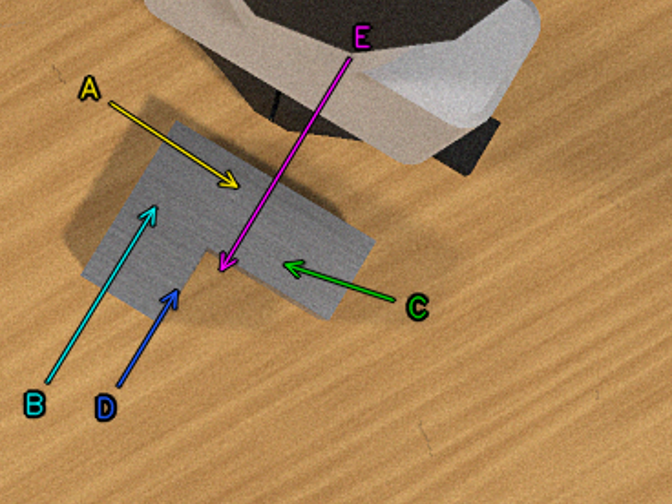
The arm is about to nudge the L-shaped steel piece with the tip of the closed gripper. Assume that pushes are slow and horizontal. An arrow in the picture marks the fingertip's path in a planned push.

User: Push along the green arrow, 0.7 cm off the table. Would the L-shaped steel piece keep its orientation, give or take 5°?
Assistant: Yes.
